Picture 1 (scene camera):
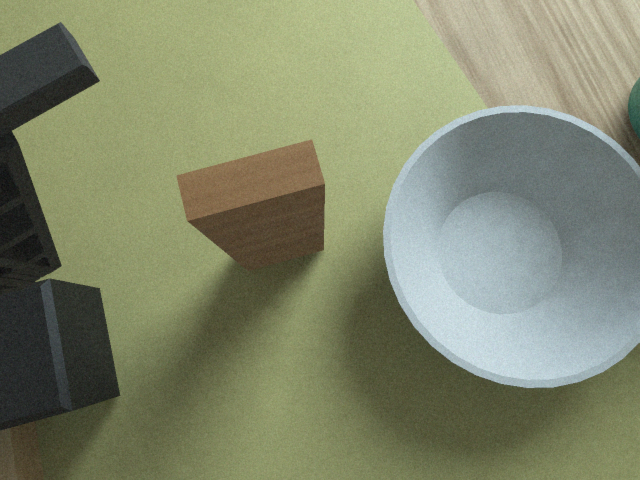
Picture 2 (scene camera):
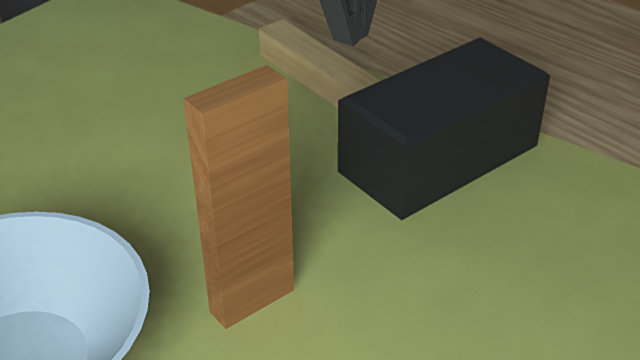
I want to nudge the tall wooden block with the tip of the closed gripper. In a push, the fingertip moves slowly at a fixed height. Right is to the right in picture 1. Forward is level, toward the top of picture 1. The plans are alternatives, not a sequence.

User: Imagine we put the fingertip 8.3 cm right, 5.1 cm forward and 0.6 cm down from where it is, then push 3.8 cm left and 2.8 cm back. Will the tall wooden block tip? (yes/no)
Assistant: yes

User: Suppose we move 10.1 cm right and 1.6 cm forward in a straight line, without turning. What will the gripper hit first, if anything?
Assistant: The tall wooden block

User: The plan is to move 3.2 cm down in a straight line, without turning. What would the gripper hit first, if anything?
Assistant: Nothing

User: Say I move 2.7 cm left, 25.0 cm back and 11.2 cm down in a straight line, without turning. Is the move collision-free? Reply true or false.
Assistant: true
